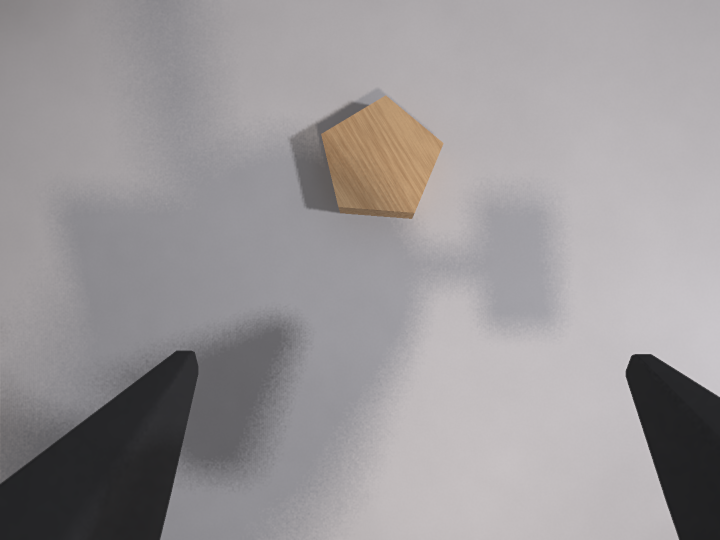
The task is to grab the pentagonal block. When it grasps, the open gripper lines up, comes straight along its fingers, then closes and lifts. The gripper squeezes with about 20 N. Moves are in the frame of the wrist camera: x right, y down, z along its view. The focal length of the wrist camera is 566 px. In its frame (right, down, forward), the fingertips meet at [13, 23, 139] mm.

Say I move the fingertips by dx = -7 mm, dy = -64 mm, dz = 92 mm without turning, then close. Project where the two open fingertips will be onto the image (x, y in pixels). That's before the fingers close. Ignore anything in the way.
[243, 168] and [503, 168]

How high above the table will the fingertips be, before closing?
10 mm

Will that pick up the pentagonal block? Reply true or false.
true

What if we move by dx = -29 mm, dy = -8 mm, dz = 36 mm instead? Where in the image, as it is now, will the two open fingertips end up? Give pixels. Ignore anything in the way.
[138, 316] and [480, 318]

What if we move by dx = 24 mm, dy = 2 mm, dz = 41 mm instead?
[308, 344] and [642, 347]

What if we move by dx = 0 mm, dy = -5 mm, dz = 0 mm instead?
[196, 341] and [628, 344]

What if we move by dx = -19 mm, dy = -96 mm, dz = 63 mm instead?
[195, 65] and [492, 64]

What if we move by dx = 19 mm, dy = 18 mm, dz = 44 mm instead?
[293, 395] and [622, 397]

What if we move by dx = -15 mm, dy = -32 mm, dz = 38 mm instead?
[182, 238] and [521, 239]
